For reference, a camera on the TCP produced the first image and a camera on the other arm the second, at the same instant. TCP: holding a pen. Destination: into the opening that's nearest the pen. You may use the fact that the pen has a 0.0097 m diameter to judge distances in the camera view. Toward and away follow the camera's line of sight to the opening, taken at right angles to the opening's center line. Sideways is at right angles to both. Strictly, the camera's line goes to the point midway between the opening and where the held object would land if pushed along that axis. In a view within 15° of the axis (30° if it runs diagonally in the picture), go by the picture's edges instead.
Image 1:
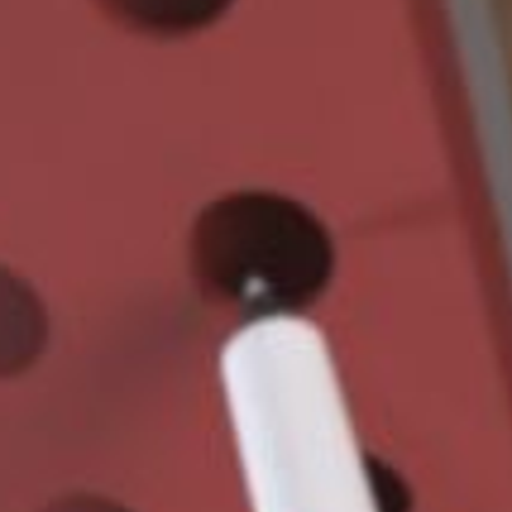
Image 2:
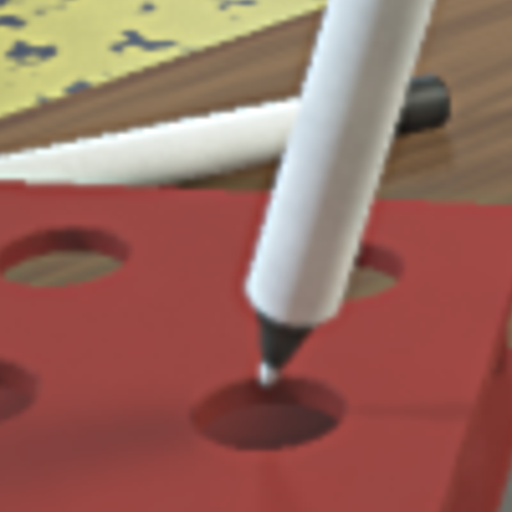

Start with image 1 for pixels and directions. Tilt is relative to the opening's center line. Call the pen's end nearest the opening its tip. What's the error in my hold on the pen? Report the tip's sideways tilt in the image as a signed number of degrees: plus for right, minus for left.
-20.8°
